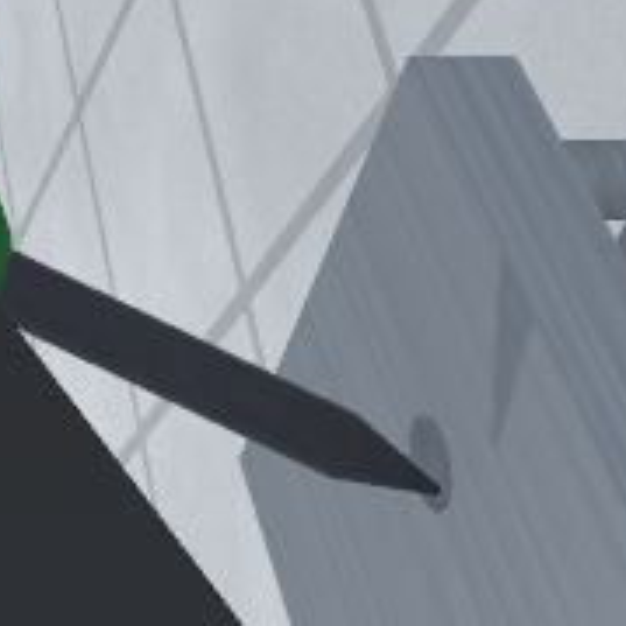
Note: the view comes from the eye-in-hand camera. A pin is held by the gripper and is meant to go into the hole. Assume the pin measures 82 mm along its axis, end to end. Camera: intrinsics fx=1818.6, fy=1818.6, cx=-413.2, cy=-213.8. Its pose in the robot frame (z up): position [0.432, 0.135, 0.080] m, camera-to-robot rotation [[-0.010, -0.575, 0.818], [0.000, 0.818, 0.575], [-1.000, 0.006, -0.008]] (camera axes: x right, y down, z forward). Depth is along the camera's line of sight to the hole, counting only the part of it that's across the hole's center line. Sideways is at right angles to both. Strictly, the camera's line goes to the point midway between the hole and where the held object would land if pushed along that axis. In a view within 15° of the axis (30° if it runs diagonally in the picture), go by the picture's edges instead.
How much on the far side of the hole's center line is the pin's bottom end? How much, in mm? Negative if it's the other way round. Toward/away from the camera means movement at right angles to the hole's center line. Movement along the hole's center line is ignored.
-6.4

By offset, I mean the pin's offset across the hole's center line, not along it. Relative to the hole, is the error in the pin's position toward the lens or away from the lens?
Toward the lens

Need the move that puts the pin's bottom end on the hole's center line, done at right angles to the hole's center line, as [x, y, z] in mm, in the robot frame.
[4.9, 4.4, 0.0]

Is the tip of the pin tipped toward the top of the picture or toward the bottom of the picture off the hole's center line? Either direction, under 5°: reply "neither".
Down

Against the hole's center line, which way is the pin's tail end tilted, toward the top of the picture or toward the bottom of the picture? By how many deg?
24.7° up

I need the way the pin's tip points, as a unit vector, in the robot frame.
[-0.28, 0.33, -0.90]

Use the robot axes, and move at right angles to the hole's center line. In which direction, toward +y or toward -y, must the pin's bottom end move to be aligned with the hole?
+y
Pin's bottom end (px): [437, 490]
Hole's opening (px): [429, 462]
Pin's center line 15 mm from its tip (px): [201, 377]
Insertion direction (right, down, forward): [1.00, -0.01, 0.01]
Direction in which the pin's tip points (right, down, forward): [0.90, 0.43, -0.03]
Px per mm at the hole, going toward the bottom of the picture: 17.5
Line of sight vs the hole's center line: 66.2°
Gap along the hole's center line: 2.6 mm
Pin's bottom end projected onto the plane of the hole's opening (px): [482, 490]
